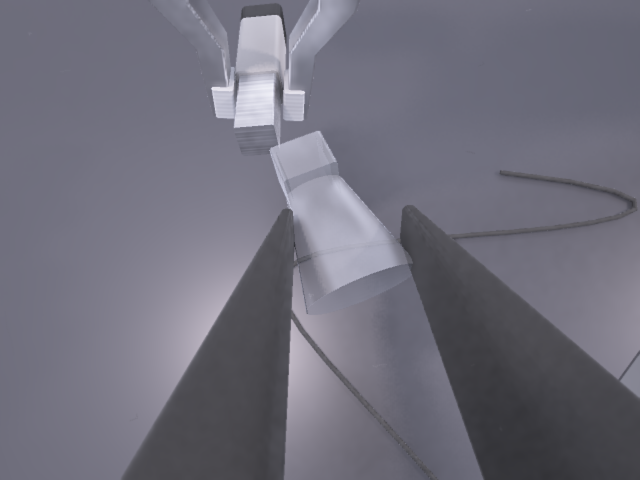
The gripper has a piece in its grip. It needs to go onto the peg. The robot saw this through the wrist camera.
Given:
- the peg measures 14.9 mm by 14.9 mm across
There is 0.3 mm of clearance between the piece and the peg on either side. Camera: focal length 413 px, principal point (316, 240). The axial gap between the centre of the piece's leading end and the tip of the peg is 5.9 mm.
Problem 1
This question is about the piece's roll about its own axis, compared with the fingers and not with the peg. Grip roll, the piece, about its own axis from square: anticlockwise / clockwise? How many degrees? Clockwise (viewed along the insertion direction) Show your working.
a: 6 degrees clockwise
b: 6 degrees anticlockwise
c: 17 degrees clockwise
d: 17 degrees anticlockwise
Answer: Across its leading end, its midline runs from (274, 166) to (322, 148)
Square in the fingers, that would run from (273, 164) to (322, 150)
So it's rolled about 6° anticlockwise
=> b
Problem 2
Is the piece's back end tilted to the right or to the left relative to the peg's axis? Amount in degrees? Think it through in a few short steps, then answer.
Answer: Leading end at (298, 157)
50 mm back along its center line: (351, 265)
If it were straight, that would be at (299, 277)
The difference has a component of 51.4 px to the right
At about 3.17 px/mm, that's 51.4 / 3.17 = 16.2 mm
Its back end leans asin(16.2 / 50) = 19° that way, so its leading end points to the left
=> Right, 19 degrees
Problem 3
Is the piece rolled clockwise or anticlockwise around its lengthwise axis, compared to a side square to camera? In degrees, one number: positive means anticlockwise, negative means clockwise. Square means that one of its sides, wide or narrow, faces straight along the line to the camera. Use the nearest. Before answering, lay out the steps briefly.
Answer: Across its leading end, its midline runs from (274, 166) to (322, 148)
Square to the camera, that would run from (275, 168) to (322, 145)
So it's rolled about 9° clockwise
=> -9
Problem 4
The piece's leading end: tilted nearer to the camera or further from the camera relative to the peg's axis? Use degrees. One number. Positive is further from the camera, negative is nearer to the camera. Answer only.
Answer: 4
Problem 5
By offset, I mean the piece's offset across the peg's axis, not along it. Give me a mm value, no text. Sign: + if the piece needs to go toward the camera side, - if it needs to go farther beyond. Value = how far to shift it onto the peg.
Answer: 1.4
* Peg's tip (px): (257, 141)
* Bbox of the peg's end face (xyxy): [232, 124, 280, 156]
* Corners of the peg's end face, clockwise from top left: (232, 127), (273, 124), (280, 153), (242, 156)
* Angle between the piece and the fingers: 34 degrees
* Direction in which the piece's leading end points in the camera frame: [-0.35, -0.78, 0.51]
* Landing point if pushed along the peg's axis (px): (298, 145)
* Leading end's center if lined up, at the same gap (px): (256, 152)
